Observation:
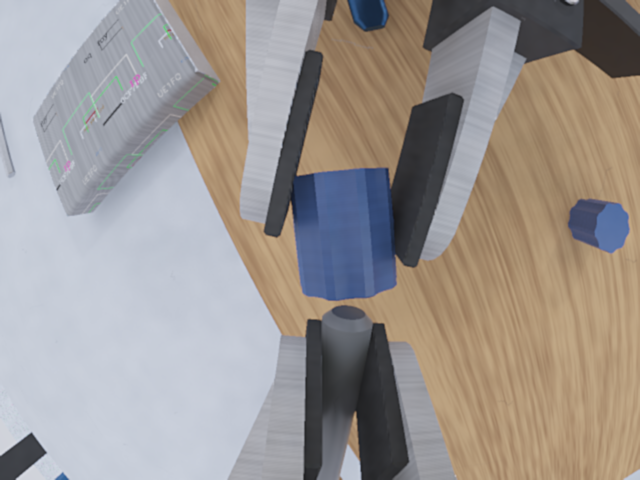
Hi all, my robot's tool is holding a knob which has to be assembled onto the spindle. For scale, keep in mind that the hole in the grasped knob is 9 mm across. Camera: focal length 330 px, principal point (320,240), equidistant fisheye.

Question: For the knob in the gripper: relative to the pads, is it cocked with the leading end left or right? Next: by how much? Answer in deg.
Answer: Right, 19 degrees
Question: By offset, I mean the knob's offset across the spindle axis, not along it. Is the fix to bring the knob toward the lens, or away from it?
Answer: Toward the lens, 2.2 mm.
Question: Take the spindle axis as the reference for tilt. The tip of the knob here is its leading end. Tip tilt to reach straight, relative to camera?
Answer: 3° away from the camera.
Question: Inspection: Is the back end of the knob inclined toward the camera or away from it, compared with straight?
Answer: The back end is inclined 3° away from the camera.
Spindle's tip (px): (348,312)
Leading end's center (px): (349,284)
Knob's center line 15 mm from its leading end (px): (341,196)
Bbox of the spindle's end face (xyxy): [331, 305, 365, 319]
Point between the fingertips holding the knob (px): (337,235)
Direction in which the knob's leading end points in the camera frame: [0.10, 0.98, 0.15]
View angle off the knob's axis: 73 degrees
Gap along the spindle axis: 4.1 mm
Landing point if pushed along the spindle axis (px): (346,306)
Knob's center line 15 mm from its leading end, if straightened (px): (360,197)
